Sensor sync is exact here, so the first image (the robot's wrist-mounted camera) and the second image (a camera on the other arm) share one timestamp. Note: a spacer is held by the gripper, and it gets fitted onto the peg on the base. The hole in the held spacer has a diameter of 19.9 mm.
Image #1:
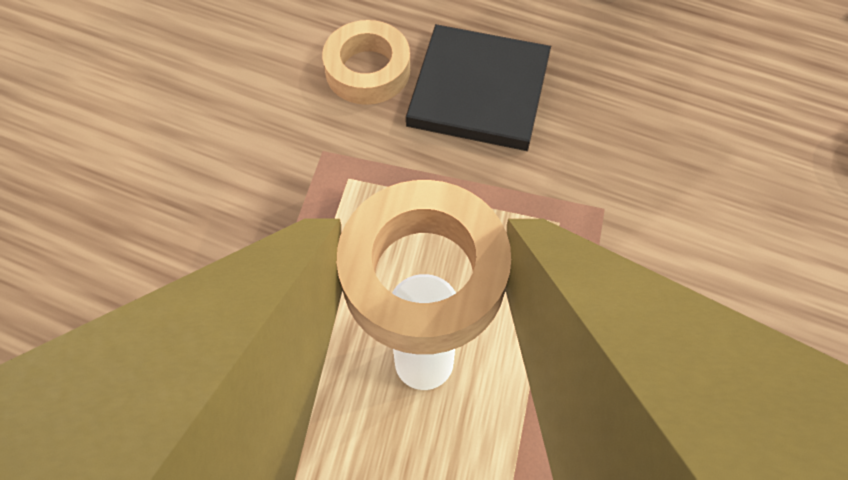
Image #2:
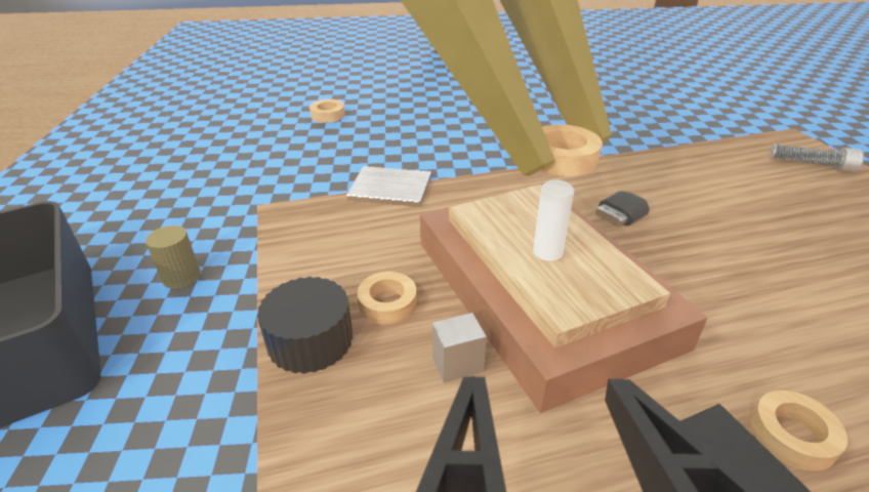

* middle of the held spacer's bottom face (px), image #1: [424, 276]
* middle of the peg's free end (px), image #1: [423, 304]
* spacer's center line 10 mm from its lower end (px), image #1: [423, 255]
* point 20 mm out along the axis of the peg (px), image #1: [423, 266]
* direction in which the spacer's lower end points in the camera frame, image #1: [0.00, 0.45, 0.89]
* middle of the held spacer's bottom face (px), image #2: [562, 159]
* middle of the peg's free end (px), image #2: [558, 186]
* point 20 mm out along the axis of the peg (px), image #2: [563, 150]
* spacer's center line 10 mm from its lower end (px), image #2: [565, 140]
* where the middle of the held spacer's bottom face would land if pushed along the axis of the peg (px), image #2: [558, 186]
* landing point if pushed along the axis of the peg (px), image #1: [424, 304]
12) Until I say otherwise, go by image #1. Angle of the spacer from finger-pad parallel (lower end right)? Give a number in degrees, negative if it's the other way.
0
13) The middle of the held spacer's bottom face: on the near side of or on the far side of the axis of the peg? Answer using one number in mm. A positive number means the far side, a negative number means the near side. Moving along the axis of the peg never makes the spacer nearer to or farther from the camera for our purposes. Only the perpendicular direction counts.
0.0
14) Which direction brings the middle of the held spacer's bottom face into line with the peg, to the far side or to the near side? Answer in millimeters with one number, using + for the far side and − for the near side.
0.0
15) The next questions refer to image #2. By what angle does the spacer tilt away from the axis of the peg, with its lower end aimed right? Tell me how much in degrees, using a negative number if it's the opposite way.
0
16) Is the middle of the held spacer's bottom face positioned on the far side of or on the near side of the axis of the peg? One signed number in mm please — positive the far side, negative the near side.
-0.1
